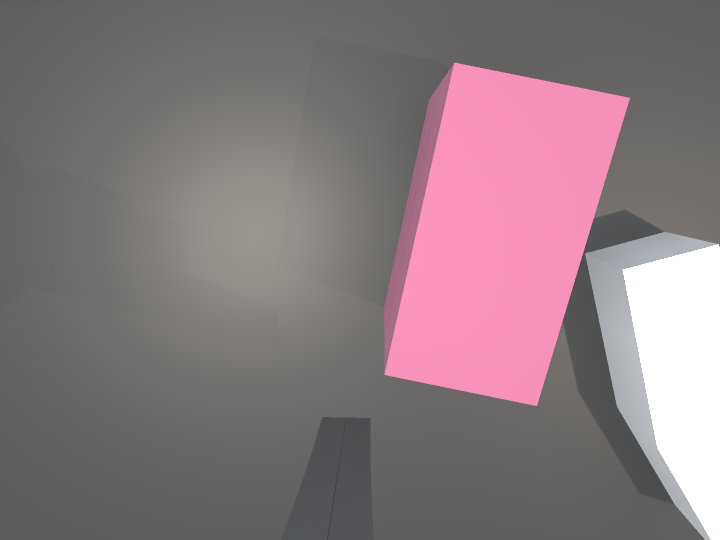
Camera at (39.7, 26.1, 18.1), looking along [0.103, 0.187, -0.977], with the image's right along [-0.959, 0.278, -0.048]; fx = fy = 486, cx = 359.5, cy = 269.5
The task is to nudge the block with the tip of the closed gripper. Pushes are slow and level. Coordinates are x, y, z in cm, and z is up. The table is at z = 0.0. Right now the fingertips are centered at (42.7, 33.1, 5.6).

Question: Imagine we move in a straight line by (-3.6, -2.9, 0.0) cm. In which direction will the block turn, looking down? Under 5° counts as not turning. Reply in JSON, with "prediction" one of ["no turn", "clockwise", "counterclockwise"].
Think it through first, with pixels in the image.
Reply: The push goes from (347, 435) to (445, 307).
In the image, it goes mostly up.
The center of mass is at (474, 229). Projected to the push's height, it's at (492, 242).
The push's line passes through the center of mass.
Pushing up, through the center of mass, slides it with almost no turn.
Answer: {"prediction": "no turn"}

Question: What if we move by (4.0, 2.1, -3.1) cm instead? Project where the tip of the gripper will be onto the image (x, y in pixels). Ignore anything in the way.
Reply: (264, 465)

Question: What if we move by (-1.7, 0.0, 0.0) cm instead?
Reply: (403, 422)

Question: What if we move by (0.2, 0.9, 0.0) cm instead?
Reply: (350, 464)

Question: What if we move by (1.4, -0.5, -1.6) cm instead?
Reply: (305, 403)
